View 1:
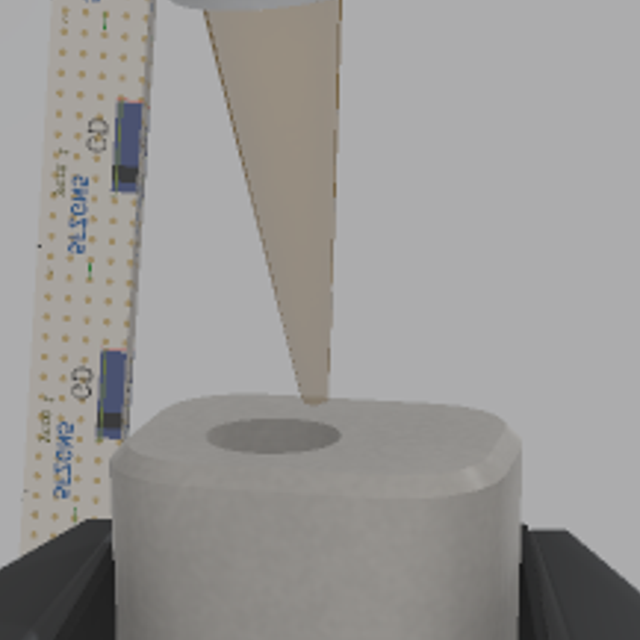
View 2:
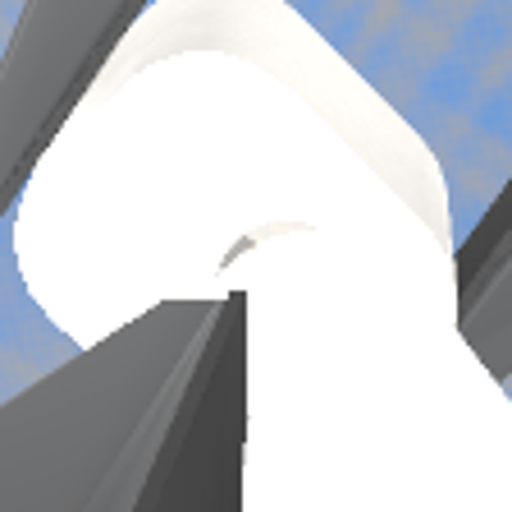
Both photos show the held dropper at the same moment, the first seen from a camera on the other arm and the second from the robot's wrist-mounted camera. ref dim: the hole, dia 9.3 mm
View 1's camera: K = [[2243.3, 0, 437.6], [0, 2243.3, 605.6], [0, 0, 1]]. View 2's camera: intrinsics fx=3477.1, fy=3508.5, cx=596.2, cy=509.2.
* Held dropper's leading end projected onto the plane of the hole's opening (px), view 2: (260, 247)
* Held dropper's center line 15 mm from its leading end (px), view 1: (291, 180)
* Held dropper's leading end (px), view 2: (259, 258)
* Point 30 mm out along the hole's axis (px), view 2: (275, 429)
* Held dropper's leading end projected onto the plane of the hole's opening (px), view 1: (315, 441)
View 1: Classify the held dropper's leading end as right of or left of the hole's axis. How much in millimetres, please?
2.9 mm right
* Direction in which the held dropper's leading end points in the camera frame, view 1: [0.08, 0.89, 0.44]
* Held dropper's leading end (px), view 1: (315, 400)
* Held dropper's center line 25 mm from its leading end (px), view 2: (308, 346)
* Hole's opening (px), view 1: (273, 435)
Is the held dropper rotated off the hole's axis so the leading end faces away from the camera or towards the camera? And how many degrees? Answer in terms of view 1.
7° away
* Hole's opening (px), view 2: (286, 290)
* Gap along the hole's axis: 2.9 mm
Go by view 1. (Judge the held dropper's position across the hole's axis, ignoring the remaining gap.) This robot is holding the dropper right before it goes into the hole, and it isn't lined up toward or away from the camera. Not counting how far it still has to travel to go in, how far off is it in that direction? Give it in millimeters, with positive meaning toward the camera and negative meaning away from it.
+1.6 mm
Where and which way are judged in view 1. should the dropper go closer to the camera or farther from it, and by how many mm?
farther from the camera, 1.6 mm
